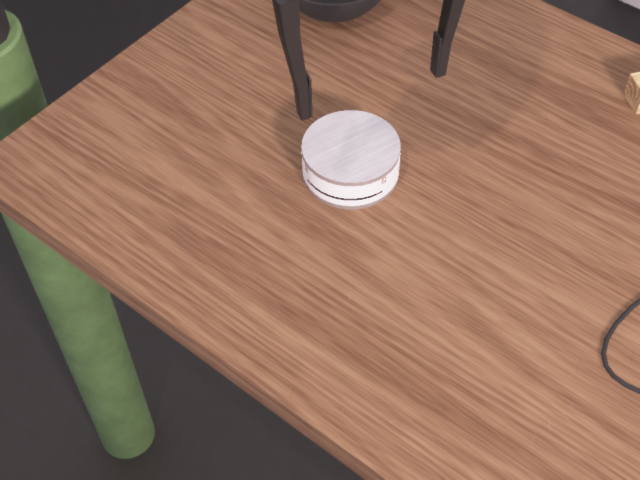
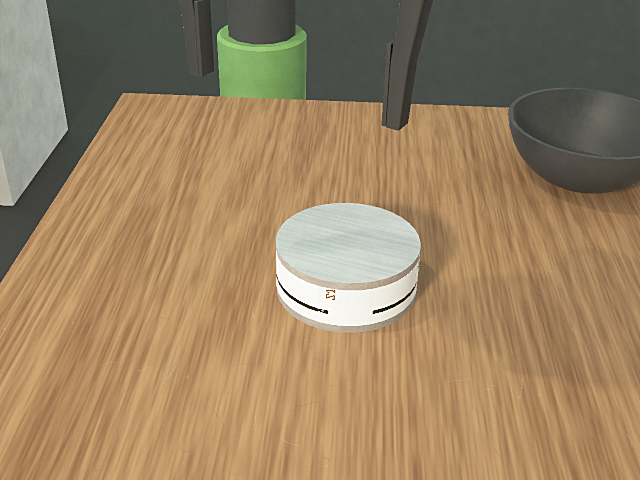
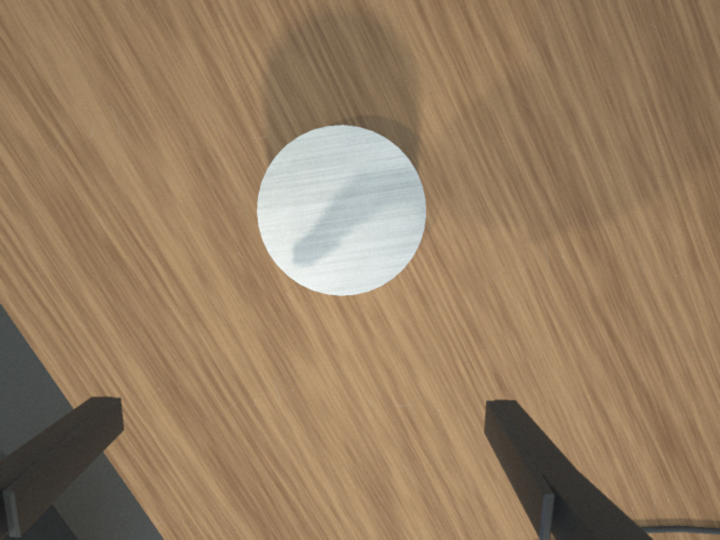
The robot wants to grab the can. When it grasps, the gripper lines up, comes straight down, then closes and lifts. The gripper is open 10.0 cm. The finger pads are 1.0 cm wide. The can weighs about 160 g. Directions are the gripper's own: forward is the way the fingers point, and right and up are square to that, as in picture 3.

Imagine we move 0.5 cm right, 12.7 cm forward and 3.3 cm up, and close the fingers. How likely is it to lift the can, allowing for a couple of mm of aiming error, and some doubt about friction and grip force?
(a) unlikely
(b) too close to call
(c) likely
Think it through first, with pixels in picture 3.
Open fingertips: (250, 242) and (430, 244)
Their height above the table: 1.6 cm
Way in: clear.
The fingers overlap it by 1.9 cm from their tips.
Width at the pads: 8.0 cm
Once gripped, the pads press on it about 15° from head-on.
Weight: about 160 g
Center of mass: (342, 211), 1.8 cm horizontally from the middle of where it's gripped
The pads can hold that.
Answer: c
